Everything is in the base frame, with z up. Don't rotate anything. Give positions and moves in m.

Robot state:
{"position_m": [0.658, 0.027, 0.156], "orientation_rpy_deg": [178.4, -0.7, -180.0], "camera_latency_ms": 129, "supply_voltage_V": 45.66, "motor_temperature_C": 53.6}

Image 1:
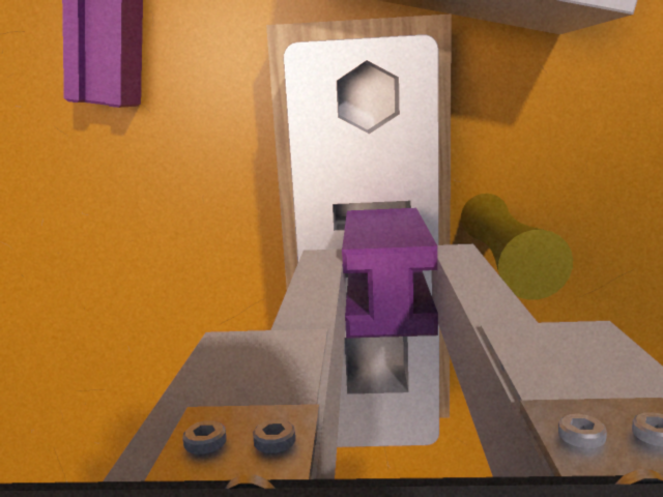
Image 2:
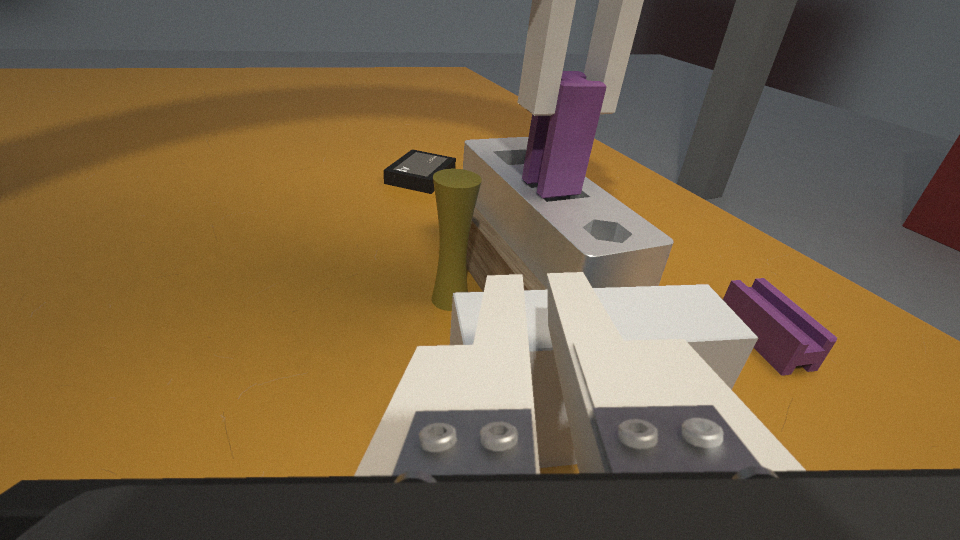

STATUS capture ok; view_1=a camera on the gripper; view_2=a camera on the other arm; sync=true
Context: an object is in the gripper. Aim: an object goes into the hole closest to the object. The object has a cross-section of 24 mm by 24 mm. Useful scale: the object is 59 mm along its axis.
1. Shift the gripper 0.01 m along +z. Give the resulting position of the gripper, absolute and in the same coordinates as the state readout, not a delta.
[0.658, 0.027, 0.166]
